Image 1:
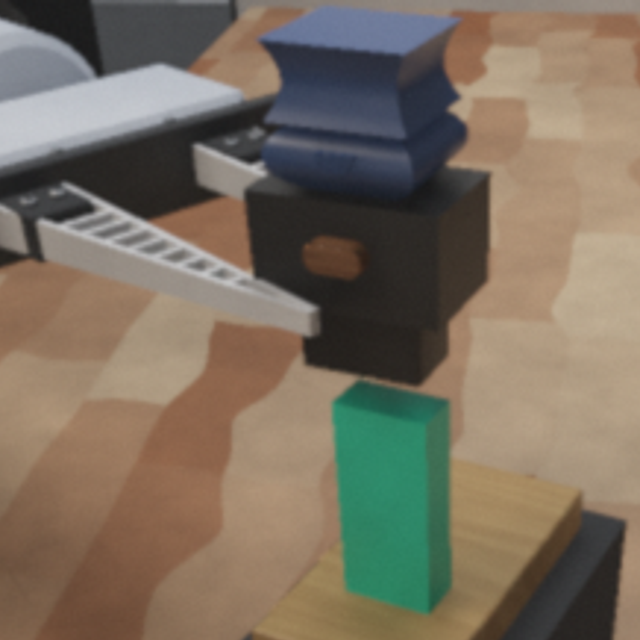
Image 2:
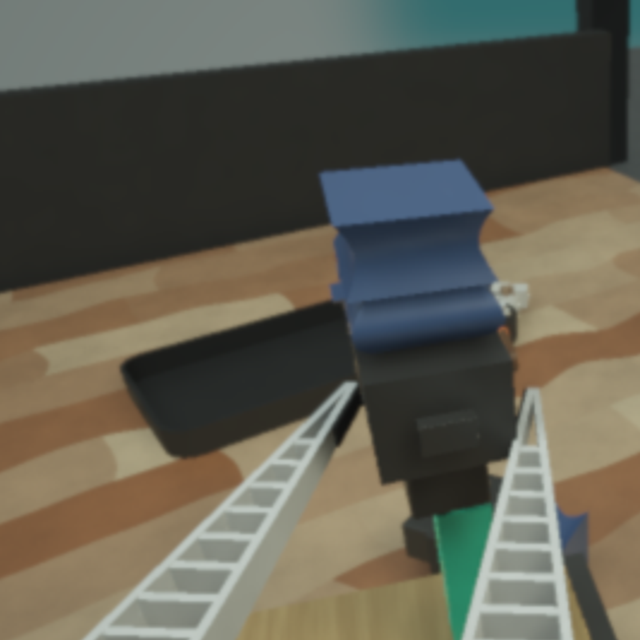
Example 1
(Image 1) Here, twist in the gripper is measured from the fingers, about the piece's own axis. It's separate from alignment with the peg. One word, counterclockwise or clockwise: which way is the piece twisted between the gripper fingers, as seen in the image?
counterclockwise

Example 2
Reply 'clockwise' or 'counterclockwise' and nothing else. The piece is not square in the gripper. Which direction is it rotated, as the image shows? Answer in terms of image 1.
counterclockwise

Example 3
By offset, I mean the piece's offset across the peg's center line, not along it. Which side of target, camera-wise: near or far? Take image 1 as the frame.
Far.

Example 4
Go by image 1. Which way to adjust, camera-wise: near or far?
Near.

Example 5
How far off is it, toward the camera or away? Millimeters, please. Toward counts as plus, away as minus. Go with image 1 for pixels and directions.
-6.1 mm

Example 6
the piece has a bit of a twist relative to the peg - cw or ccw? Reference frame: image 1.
ccw

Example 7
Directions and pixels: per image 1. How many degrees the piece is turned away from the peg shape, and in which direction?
3° counterclockwise

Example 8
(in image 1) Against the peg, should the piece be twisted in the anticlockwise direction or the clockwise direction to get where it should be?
clockwise

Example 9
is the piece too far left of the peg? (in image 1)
yes
